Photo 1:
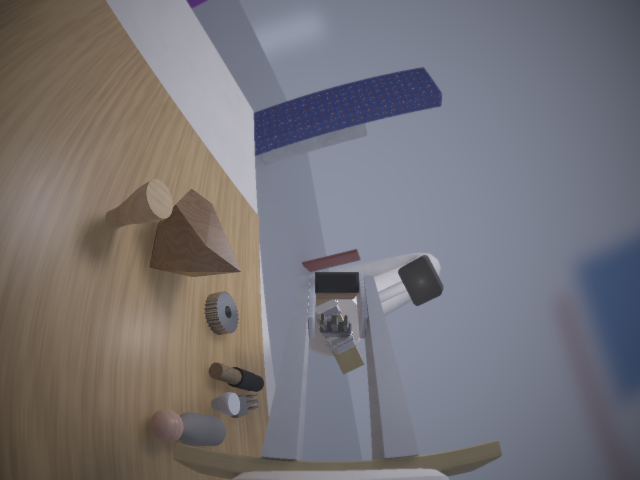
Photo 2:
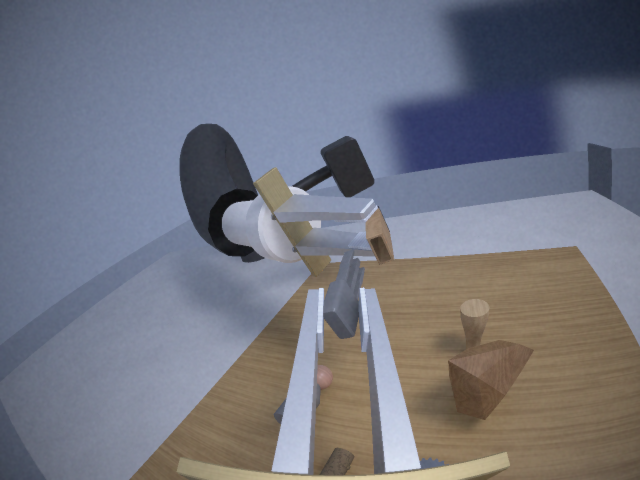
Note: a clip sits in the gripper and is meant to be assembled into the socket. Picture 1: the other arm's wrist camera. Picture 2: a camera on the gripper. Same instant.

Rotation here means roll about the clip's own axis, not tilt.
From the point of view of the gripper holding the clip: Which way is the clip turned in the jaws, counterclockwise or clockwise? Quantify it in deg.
29 deg counterclockwise
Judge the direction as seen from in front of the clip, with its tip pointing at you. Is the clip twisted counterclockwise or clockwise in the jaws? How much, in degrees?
29 deg clockwise
